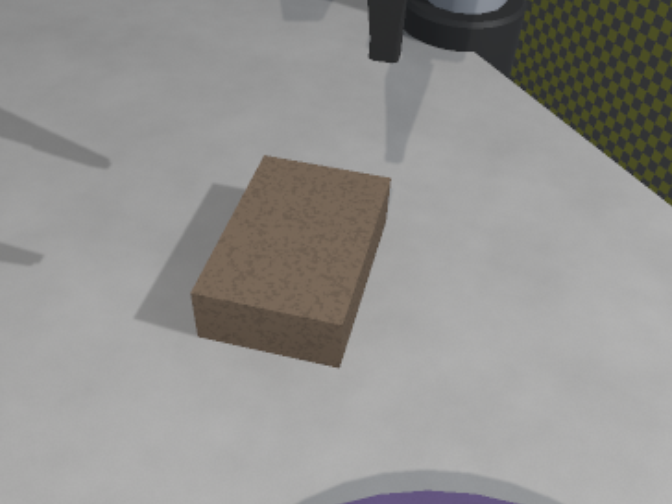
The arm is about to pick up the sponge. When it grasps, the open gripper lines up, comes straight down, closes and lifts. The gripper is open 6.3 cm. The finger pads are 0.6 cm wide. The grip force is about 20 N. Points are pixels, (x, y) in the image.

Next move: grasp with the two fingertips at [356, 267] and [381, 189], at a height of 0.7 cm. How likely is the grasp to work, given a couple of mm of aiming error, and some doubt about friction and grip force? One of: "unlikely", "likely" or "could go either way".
unlikely
